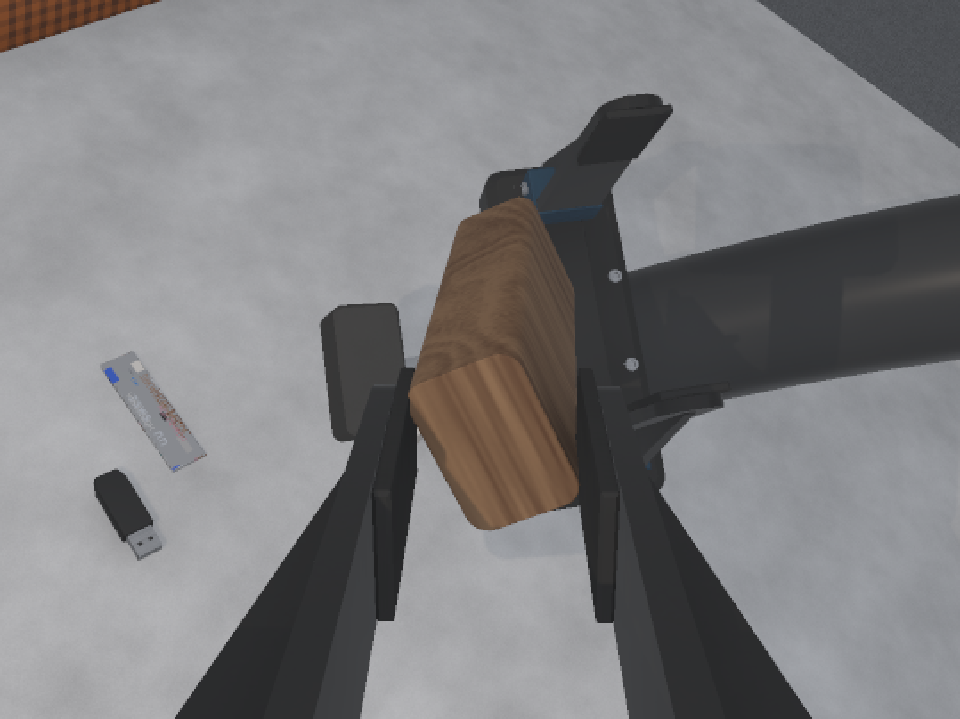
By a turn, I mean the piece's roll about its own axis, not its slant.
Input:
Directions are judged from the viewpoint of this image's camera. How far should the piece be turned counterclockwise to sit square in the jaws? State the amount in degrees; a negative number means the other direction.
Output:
-25
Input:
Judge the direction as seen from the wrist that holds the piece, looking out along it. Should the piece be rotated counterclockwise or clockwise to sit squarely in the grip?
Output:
clockwise
